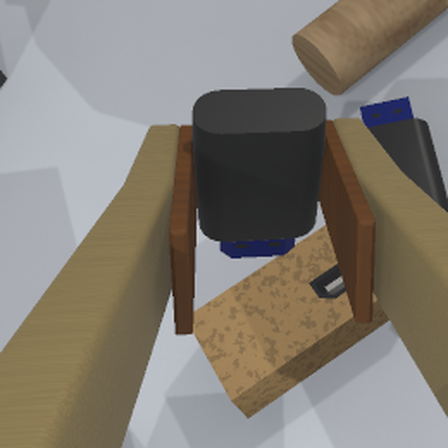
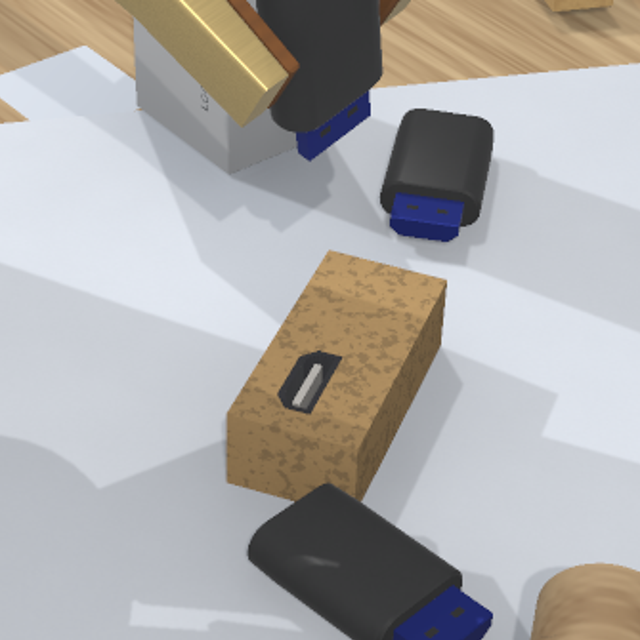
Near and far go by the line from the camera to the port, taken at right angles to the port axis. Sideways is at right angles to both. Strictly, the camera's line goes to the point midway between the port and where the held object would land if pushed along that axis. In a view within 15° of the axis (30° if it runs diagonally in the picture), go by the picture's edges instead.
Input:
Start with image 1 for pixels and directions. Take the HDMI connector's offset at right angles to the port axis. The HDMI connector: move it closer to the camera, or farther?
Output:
Farther

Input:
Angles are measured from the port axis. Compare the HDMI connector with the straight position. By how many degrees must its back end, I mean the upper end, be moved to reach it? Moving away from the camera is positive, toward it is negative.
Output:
-2°

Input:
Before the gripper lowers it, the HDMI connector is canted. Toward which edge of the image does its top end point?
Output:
Right

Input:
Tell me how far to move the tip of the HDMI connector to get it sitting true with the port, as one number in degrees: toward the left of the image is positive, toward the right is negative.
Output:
-15°

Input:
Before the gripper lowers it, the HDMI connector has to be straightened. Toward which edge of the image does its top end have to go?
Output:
Left

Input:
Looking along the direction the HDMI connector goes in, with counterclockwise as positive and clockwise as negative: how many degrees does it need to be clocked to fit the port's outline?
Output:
26°

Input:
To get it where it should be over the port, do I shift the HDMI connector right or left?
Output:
right

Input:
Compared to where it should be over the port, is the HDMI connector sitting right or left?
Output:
left

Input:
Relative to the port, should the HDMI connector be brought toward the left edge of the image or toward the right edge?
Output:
It should be brought toward the right edge.
